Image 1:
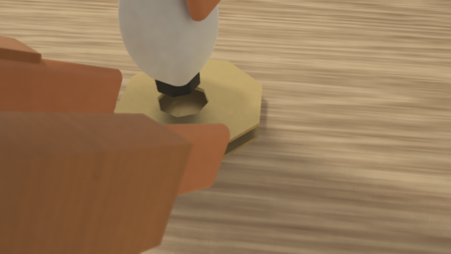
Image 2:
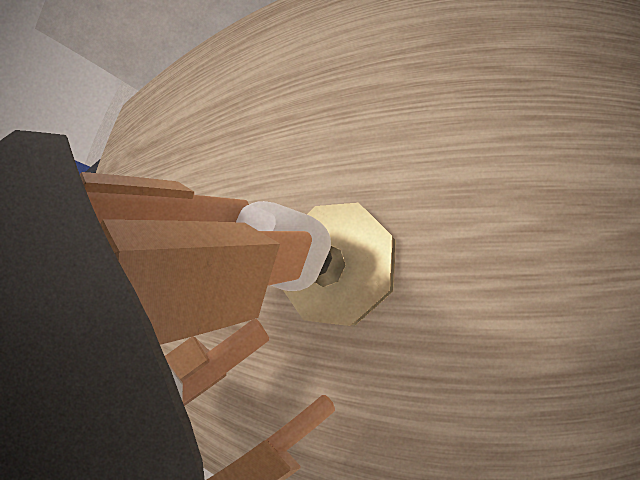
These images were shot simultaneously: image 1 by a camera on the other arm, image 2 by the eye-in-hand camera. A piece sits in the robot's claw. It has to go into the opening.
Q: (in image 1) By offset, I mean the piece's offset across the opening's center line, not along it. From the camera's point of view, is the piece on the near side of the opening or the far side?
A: The far side.
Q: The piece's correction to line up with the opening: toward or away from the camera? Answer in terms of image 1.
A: Toward
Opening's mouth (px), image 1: (182, 99)
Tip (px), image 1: (177, 83)
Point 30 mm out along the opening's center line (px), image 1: (177, 52)
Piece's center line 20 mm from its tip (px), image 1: (173, 51)
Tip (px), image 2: (315, 258)
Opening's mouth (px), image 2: (324, 265)
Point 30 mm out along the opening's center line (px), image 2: (300, 256)
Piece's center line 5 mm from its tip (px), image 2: (311, 257)
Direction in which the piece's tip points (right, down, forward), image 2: [0.46, 0.24, 0.86]
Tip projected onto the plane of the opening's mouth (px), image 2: (321, 261)
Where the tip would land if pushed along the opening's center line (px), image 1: (179, 96)
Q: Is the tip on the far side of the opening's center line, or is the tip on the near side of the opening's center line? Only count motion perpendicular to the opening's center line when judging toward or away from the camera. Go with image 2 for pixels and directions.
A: Far side
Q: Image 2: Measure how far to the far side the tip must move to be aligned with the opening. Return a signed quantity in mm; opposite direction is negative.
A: -3.3
